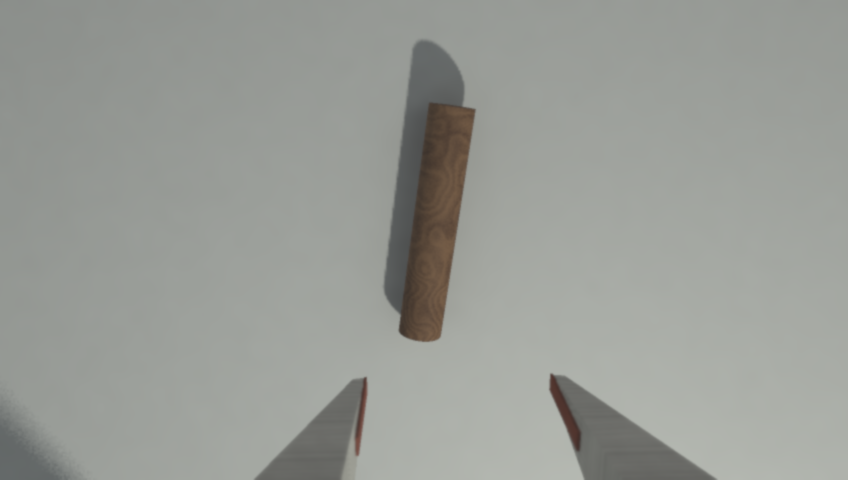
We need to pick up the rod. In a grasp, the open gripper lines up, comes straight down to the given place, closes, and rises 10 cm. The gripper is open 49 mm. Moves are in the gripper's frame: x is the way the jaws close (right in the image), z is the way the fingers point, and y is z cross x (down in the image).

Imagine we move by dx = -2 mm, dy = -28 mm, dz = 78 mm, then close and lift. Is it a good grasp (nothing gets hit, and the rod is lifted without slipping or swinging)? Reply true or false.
false

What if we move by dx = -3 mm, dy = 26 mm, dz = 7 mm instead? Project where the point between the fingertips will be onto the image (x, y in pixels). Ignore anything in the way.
(446, 451)

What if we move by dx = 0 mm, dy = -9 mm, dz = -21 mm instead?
(466, 393)
